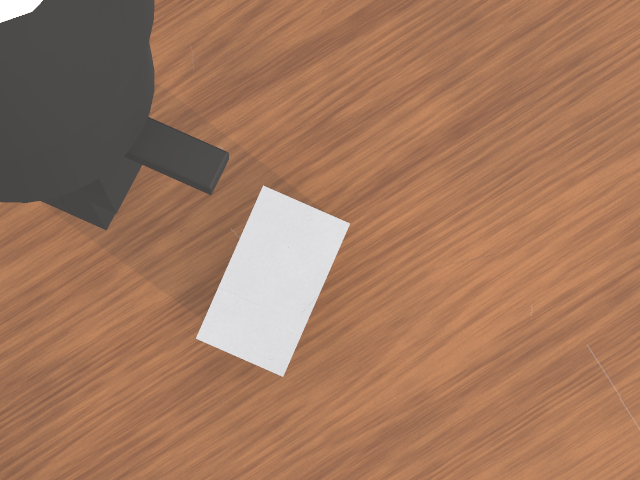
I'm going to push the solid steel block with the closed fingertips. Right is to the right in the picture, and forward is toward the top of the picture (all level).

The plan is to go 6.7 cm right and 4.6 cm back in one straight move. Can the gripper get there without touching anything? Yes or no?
No
